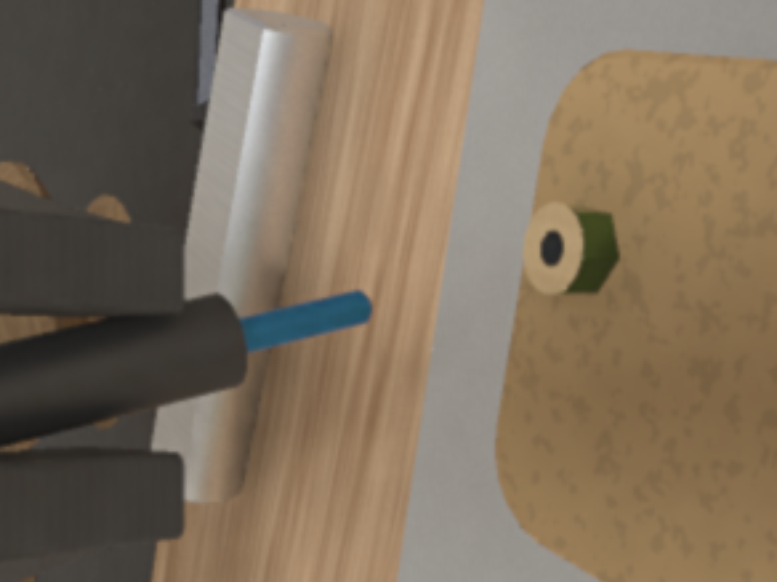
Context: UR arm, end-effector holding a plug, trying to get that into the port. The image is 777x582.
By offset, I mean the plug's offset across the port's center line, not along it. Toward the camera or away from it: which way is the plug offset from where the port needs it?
Away

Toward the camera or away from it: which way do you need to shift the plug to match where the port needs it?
Toward

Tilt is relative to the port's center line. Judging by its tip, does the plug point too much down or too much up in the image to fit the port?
up

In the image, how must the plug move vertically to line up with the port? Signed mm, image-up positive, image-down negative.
+6.9 mm

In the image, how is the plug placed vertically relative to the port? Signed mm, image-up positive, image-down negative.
-6.9 mm

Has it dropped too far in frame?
Yes
